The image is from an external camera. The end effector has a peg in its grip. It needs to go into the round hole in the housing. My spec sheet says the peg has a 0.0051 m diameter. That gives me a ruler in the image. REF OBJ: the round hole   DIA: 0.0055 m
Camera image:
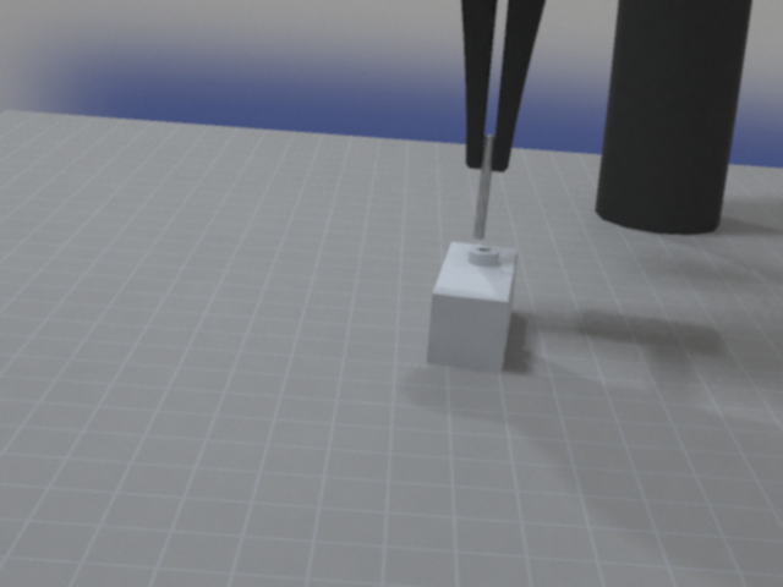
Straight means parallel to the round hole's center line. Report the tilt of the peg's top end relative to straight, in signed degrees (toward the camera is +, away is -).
-6.5°
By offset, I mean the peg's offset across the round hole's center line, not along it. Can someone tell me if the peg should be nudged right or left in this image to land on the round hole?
It should be nudged right.
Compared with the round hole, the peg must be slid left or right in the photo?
Right
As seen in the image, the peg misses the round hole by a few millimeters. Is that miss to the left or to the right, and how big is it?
To the left, 3.2 mm
